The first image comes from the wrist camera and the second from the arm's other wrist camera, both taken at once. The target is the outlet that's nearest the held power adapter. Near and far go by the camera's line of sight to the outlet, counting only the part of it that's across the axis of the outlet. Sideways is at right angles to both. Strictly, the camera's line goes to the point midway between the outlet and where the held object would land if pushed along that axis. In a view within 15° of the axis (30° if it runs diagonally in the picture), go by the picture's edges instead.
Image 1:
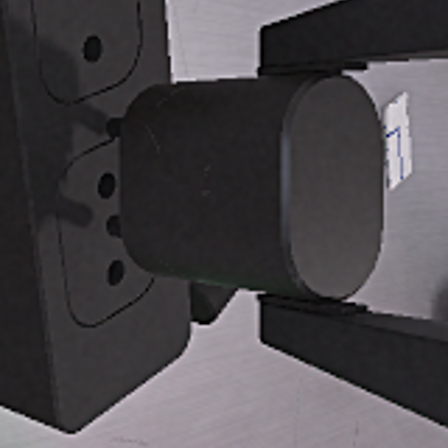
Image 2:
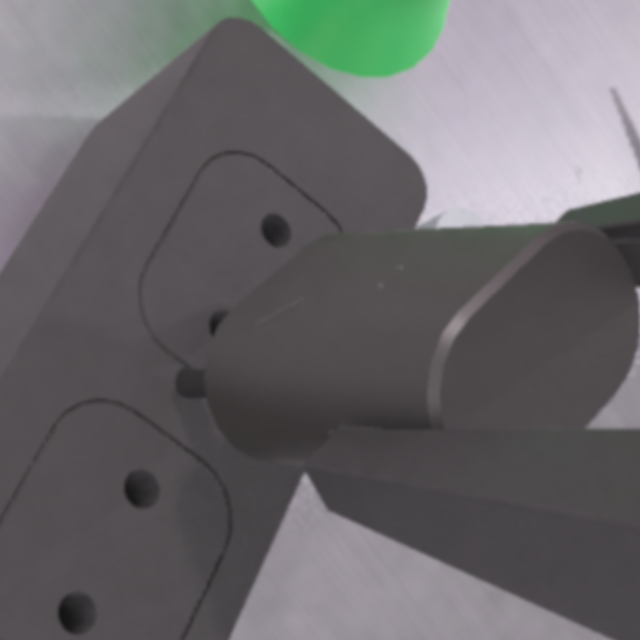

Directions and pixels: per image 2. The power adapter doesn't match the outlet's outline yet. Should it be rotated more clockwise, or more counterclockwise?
It should be rotated more counterclockwise.

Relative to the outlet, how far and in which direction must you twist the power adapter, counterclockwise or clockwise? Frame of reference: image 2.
Twist it 16.7° counterclockwise.

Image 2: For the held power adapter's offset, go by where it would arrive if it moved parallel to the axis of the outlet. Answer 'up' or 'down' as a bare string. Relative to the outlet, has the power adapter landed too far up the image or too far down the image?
down

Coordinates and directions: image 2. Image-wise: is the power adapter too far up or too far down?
Too far down

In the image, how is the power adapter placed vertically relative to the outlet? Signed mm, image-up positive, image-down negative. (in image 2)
-7 mm

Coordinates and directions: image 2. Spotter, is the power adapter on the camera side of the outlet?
Yes

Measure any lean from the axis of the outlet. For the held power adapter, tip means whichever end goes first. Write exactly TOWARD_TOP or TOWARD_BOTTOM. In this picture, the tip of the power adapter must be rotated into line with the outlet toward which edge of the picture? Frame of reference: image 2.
TOWARD_BOTTOM

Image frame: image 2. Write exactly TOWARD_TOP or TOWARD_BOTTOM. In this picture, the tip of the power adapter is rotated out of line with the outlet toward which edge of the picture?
TOWARD_TOP

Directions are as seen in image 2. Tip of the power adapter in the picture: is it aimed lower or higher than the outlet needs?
higher
